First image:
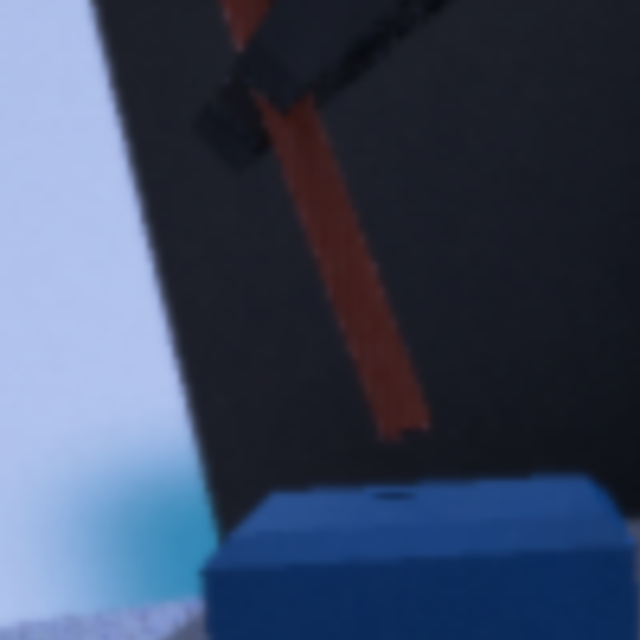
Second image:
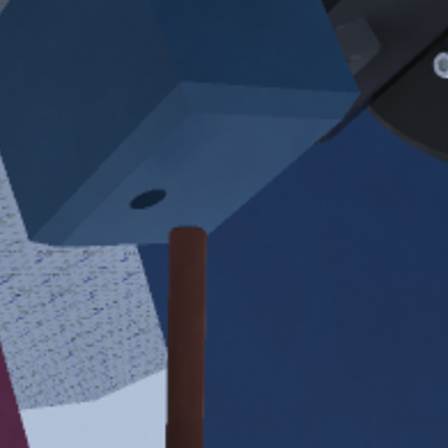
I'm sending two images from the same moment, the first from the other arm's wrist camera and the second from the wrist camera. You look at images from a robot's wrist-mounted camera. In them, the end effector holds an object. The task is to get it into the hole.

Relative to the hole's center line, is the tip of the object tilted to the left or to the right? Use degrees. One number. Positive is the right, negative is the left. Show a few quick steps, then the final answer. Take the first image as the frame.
Tip at (408, 434)
30 mm back along its center line: (292, 121)
If it were straight, that would be at (384, 80)
The difference has a component of 96.6 px to the left
At about 11.35 px/mm, that's 96.6 / 11.35 = 8.5 mm
Its back end leans asin(8.5 / 30) = 16° that way, so its tip points to the right
=> 16

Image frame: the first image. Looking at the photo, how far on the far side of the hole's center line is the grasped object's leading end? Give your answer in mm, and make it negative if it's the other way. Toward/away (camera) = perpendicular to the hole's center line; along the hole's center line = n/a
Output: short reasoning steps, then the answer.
The first image: tip at (408, 434), hole at (390, 495)
The second image: tip at (188, 230), hole at (148, 199)
Let g be the gap along the axis, d the offset away from the first image's camera, and s the offset to the right in the first image
s ≈ 2.1 mm
In the first image it looks 5.4 mm out along the axis: 0.99 g + 0.13 d = 5.4
In the second image it looks 3.4 mm across the axis (right is positive): -0.77 d + 0.63 s = 3.4
Solving: g = 5.8 mm, d = -2.7 mm
=> -2.7

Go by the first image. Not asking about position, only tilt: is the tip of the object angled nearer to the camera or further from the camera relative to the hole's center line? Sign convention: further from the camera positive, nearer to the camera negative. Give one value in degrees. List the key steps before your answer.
If it were straight, the object would be seen about 85° from end-on
It's seen about 98° from end-on
Its back end leans 98 - 85 = 13° further from the camera, so its tip points nearer to the camera
=> -13
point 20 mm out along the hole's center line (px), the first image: (374, 275)
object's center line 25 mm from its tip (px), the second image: (184, 426)
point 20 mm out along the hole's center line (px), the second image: (200, 340)
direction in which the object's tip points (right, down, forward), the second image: [0.02, -0.99, 0.10]
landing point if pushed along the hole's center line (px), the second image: (172, 190)
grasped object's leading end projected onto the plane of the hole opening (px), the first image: (413, 498)

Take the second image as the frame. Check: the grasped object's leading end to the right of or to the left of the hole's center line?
right
